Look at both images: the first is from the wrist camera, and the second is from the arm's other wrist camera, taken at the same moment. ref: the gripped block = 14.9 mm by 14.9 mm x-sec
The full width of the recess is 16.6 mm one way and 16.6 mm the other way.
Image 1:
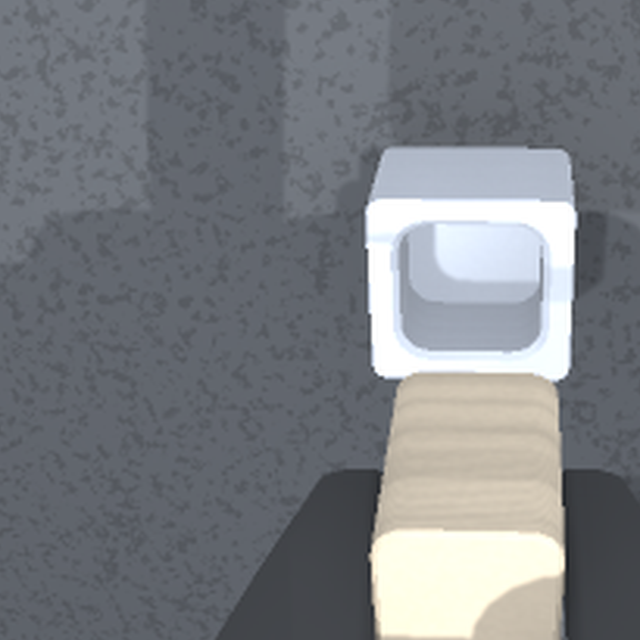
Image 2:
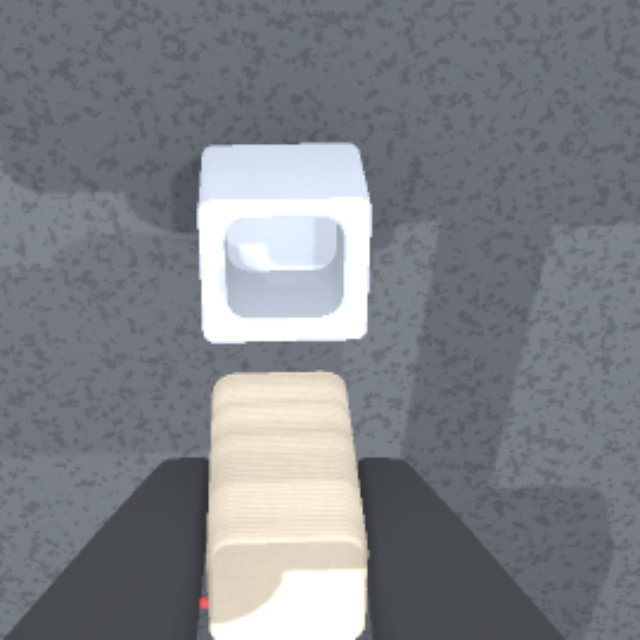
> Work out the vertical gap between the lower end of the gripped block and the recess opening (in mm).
30 mm

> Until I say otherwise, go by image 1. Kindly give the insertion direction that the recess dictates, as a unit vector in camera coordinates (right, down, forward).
[0.04, -0.56, 0.83]

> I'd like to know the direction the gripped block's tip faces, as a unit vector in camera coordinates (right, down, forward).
[0.04, -0.56, 0.83]

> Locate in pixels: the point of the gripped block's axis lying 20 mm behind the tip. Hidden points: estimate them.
(469, 575)

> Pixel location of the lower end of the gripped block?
(477, 436)

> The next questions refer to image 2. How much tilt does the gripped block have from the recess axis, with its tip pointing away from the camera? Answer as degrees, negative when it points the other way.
0

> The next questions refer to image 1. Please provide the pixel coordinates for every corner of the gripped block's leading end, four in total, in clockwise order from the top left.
(401, 372), (553, 375), (548, 496), (405, 493)

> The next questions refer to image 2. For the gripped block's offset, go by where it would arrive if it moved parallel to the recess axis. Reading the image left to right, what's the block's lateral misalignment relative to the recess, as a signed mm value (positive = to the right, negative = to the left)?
-2 mm

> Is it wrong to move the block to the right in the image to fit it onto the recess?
No

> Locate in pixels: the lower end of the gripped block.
(279, 421)

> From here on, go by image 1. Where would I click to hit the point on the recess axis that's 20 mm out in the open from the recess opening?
(463, 383)

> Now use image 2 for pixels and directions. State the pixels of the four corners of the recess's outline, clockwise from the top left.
(223, 222), (346, 220), (343, 320), (226, 323)

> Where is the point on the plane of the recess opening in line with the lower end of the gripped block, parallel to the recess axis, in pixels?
(272, 275)

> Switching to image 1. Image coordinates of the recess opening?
(470, 292)

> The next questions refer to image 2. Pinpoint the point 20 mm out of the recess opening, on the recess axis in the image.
(290, 363)

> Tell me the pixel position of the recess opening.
(285, 272)

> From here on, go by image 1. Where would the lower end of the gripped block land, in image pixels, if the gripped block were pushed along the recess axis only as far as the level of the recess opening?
(485, 290)

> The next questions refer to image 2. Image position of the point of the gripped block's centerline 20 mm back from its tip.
(286, 562)
